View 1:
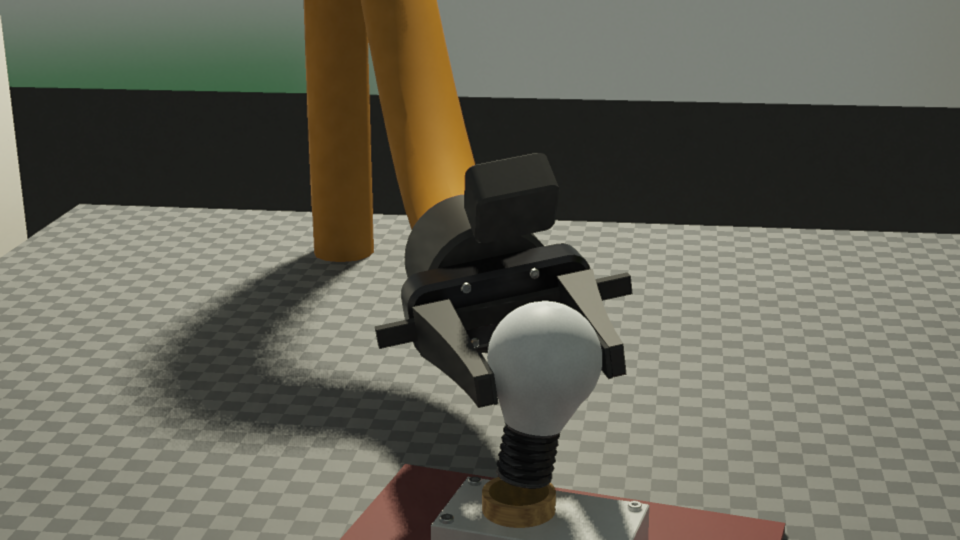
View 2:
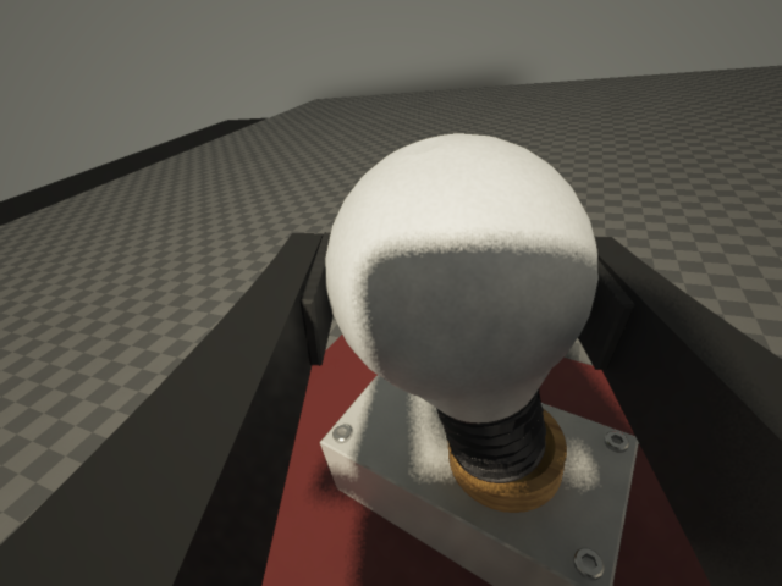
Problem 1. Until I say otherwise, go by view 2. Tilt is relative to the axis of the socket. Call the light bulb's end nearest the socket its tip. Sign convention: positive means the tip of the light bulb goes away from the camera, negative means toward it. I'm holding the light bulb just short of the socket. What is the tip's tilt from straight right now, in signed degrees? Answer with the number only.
2
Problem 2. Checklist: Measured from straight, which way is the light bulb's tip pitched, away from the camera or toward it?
The tip is pitched 2° away from the camera.
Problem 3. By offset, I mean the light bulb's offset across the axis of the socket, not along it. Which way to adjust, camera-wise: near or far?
Far.
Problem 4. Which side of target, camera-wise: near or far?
Near.
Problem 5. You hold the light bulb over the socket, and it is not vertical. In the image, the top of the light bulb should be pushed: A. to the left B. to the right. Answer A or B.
B
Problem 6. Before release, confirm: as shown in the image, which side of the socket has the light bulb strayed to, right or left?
Left
